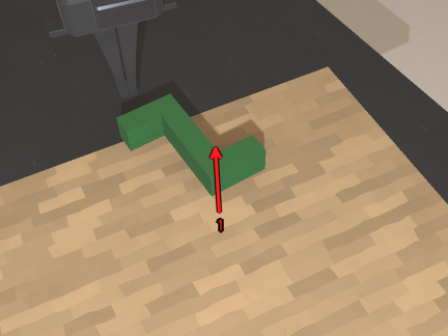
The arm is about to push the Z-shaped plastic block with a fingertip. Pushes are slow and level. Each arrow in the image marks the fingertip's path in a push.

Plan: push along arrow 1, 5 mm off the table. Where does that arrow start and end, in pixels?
From (219, 211) to (215, 149)

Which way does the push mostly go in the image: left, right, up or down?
up

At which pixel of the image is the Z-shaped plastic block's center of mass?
(190, 143)

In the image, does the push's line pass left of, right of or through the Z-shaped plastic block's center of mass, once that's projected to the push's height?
Right of it

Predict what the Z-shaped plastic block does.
It slides, and turns counterclockwise by about 20° (seen from above).
